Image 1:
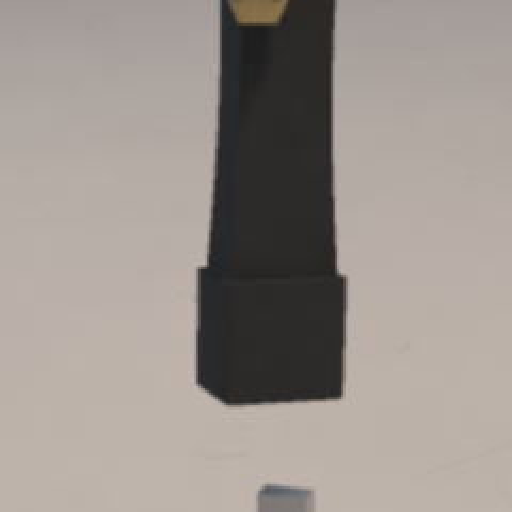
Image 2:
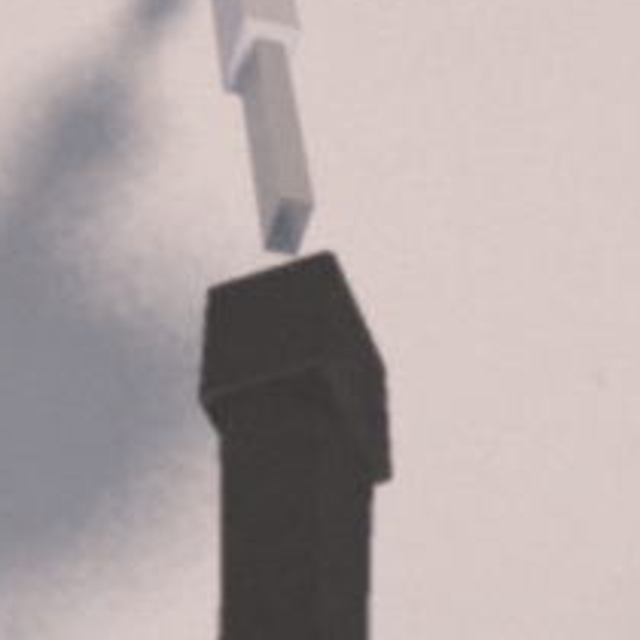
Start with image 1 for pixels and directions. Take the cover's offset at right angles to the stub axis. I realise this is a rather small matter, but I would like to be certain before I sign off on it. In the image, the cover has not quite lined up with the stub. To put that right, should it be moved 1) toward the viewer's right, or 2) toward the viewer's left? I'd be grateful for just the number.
1

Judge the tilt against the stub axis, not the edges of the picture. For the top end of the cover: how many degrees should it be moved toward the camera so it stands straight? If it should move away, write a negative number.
+6°

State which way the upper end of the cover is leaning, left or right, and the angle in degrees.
Right, 2 degrees

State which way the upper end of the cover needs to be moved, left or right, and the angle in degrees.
Left, 2 degrees

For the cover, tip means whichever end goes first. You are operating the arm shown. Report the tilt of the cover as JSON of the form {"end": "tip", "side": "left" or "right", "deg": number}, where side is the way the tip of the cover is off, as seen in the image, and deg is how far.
{"end": "tip", "side": "left", "deg": 2}
